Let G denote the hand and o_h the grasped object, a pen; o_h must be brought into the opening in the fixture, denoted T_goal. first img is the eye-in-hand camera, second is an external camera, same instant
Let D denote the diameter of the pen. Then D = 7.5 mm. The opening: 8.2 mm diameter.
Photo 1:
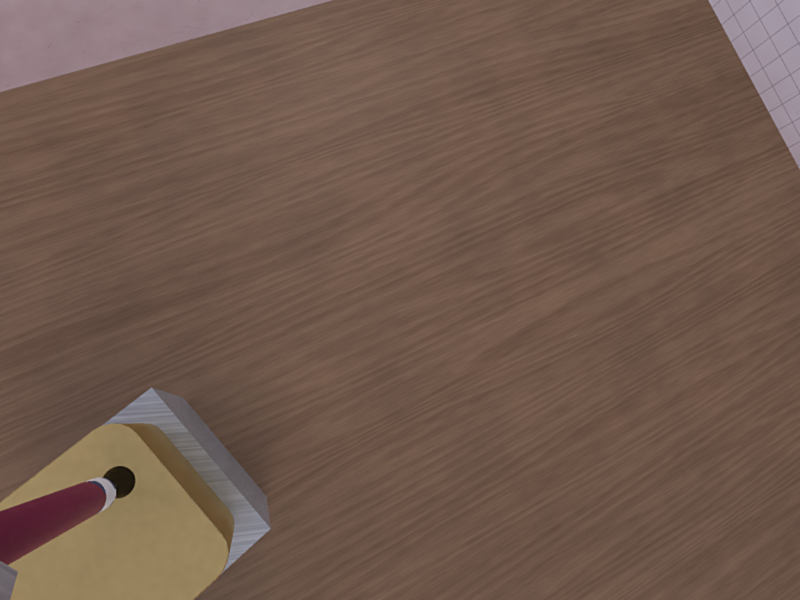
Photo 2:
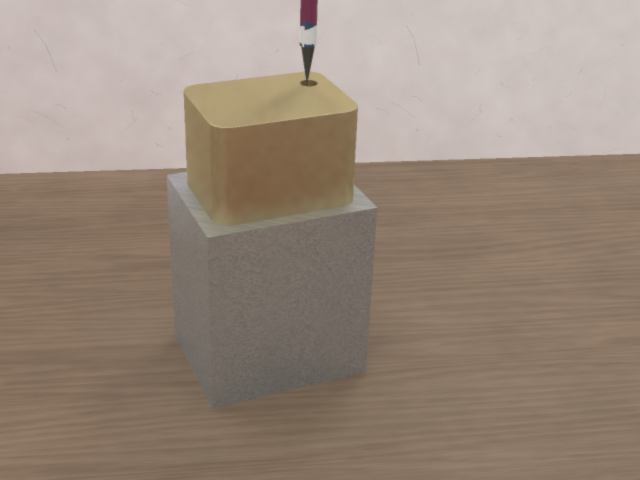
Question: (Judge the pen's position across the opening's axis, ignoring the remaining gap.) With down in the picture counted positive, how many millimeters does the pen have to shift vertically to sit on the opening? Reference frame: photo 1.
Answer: -1 mm
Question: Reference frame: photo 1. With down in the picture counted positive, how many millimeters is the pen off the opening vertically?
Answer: 1 mm
